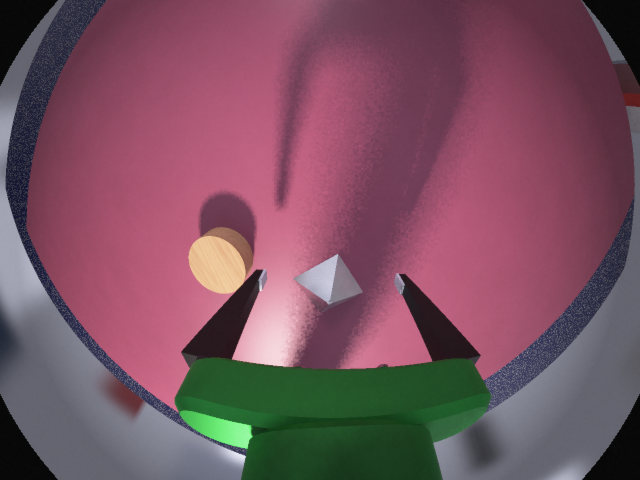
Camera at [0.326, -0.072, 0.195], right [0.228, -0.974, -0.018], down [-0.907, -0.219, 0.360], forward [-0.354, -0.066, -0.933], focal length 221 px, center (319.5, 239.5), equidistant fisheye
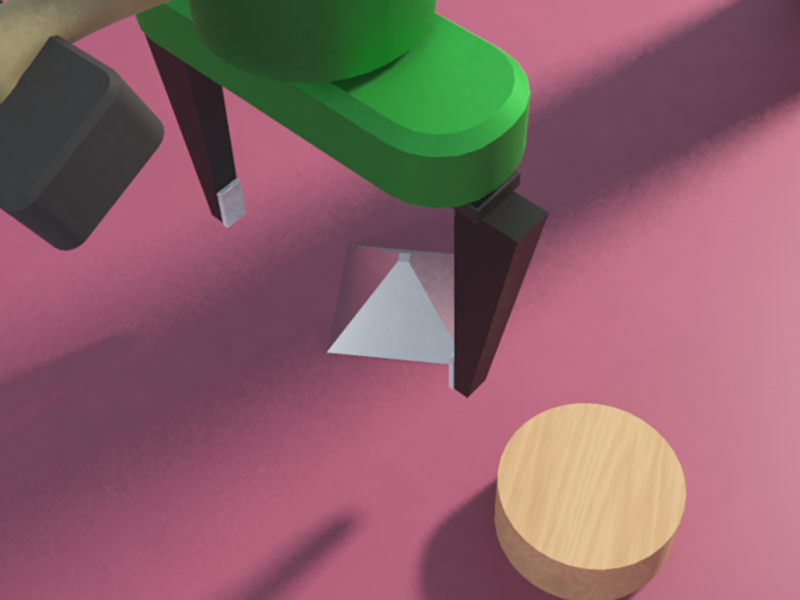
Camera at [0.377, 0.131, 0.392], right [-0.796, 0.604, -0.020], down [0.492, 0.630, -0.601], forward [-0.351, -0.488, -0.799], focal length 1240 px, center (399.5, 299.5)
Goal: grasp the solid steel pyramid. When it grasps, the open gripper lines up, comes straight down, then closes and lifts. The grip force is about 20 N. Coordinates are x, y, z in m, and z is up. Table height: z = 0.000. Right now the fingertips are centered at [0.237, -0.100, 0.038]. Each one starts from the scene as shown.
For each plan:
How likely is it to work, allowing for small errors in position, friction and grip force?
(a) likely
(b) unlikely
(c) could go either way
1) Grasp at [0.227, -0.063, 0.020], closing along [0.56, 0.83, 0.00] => b
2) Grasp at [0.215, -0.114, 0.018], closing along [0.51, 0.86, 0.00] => b
